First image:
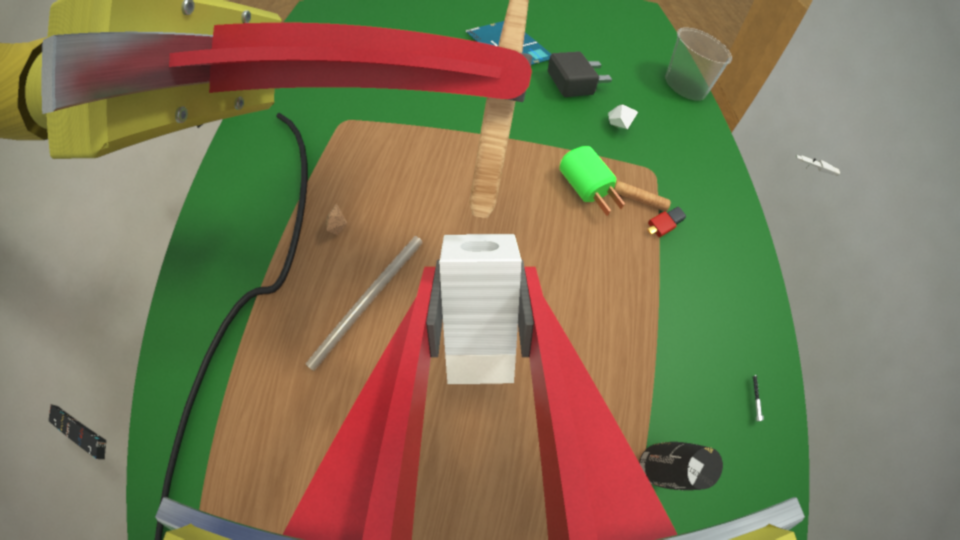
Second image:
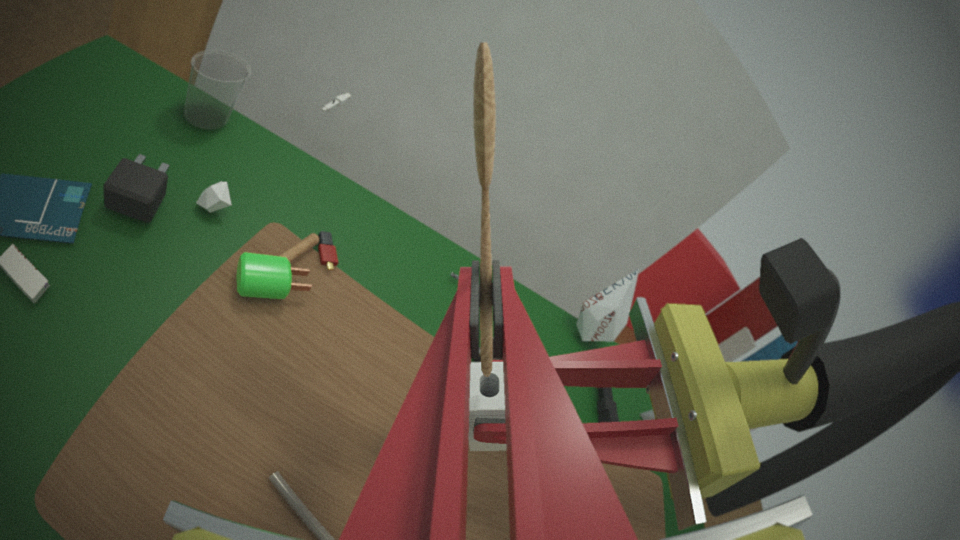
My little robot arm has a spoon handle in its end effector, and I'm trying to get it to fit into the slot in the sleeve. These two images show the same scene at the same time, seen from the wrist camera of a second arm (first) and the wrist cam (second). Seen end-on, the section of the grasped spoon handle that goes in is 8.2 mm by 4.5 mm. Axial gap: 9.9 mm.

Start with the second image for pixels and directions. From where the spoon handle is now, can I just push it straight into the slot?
No. Tilt the spoon handle's rear end 9.5° toward the camera, pivoting on its leading end. Then guide it straight in.
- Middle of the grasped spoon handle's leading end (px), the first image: x=480, y=215
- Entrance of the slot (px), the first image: x=479, y=246
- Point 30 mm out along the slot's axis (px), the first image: x=479, y=152
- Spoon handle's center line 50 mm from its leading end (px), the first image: x=509, y=53
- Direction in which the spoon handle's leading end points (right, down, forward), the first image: [-0.16, 0.88, 0.45]
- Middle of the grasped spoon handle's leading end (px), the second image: x=486, y=372
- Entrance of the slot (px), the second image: x=489, y=384
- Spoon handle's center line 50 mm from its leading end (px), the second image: x=485, y=270
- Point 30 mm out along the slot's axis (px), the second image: x=489, y=344
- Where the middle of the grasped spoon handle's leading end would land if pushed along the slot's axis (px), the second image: x=486, y=384
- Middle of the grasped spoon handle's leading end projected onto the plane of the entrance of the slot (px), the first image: x=480, y=244
